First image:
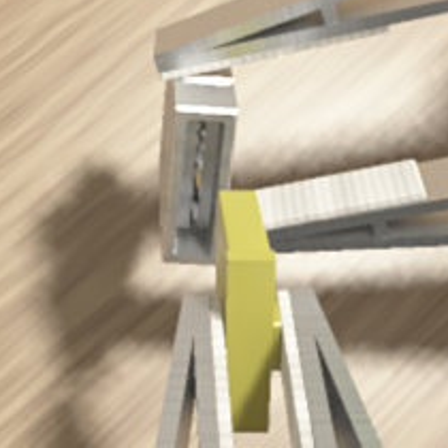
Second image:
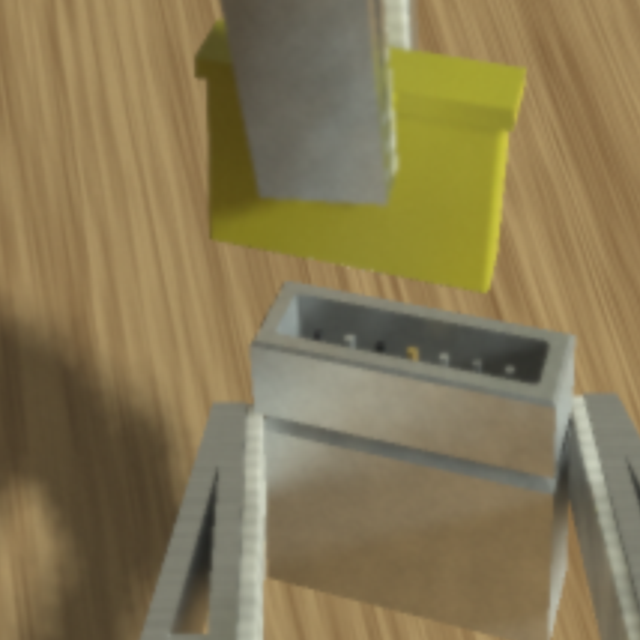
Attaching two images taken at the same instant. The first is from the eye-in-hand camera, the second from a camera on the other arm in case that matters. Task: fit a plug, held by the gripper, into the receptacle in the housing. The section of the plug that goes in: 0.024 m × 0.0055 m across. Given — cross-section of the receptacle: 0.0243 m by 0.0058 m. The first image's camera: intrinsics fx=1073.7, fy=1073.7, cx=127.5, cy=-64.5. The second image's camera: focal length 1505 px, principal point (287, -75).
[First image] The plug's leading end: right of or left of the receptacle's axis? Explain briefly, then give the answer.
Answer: Leading end at (234, 265), receptacle at (199, 190)
Gap along the axis ≈ 12.9 mm
Pushed straight in, it lands at (227, 212)
Its miss has a component of 26.4 px right
Scale that way ≈ 6.51 px/mm
Offset = 26.4 / 6.51 = 4.1 mm
=> Right
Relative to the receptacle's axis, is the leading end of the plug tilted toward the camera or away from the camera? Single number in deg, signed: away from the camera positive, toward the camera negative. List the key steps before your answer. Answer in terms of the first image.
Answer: Leading end at (234, 265)
10 mm back along its center line: (241, 307)
If it were straight, that would be at (240, 311)
The difference has a component of 4.2 px toward the camera
At about 6.13 px/mm, that's 4.2 / 6.13 = 0.7 mm
Its tail end leans asin(0.7 / 10) = 4° that way, so its leading end points away from the camera
=> 4
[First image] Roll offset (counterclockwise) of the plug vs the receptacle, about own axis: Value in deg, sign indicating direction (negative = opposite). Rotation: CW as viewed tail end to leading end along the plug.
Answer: 4
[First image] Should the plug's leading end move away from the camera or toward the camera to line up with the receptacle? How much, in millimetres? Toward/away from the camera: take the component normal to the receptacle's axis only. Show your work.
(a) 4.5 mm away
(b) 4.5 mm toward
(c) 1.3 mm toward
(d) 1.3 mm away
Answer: The first image: leading end at (234, 265), receptacle at (199, 190)
The second image: leading end at (351, 247), receptacle at (411, 337)
Let g be the gap along the axis, d the offset away from the first image's camera, and s the offset to the right in the first image
s ≈ 4.0 mm
In the first image it looks 10.8 mm out along the axis: 0.55 g + 0.84 d - 0.02 s = 10.8
In the second image it looks 7.3 mm out along the axis: 0.75 g + 0.06 d - 0.66 s = 7.3
Solving: g = 12.9 mm, d = 4.5 mm
=> b
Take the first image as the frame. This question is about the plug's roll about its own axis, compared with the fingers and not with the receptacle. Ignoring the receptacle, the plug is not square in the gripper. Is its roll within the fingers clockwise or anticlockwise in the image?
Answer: Clockwise
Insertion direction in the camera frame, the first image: [0.01, -0.34, 0.94]
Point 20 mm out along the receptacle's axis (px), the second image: (407, 153)
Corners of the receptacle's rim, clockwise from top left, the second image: (295, 292), (551, 341), (539, 385), (274, 332)
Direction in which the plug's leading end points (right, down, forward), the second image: [-0.01, 0.88, 0.47]
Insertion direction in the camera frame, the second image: [0.05, 0.90, 0.44]
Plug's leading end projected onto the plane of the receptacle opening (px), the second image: (356, 365)
